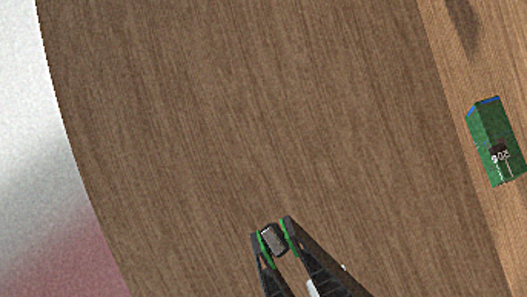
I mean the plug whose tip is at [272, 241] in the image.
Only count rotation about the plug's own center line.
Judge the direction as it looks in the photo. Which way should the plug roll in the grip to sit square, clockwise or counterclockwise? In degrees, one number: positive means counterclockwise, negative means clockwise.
-10

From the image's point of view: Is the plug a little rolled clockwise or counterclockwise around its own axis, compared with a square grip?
counterclockwise
